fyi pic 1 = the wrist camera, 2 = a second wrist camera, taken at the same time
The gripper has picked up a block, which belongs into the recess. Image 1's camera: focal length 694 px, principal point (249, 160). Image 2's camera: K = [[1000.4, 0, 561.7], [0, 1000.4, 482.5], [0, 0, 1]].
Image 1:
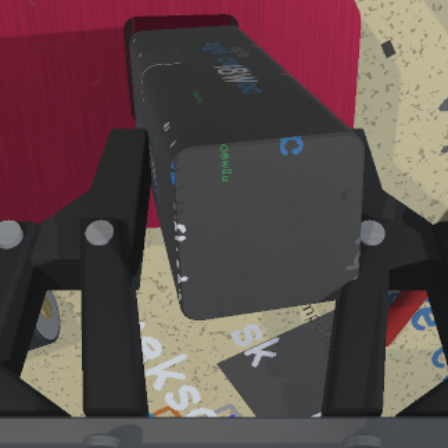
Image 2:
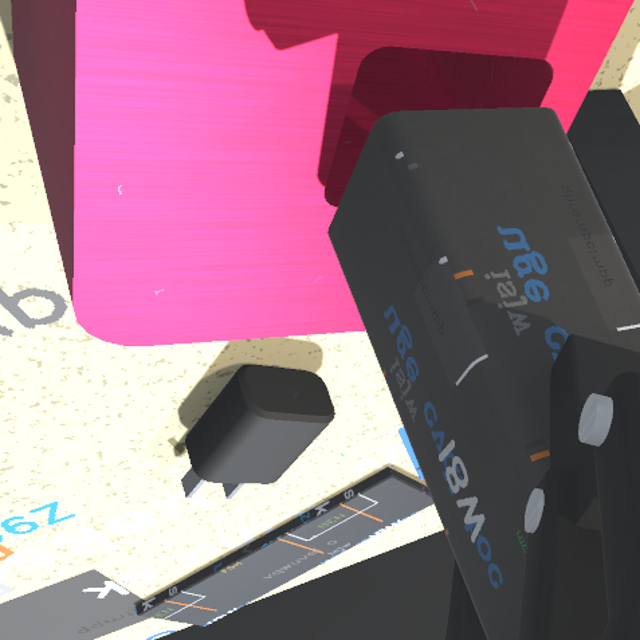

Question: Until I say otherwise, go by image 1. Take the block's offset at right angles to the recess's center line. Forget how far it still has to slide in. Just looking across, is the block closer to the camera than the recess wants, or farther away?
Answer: farther away

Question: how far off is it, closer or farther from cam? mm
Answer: farther, 1.3 mm

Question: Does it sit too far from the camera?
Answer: Yes.

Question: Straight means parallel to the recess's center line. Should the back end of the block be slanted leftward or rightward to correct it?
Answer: It should be slanted leftward.

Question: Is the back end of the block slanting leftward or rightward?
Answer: It slants rightward.

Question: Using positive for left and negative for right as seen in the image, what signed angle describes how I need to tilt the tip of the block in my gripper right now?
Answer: -8°

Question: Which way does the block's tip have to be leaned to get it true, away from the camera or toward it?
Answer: Toward

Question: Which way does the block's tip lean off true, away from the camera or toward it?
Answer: Away

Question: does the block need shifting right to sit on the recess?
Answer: no
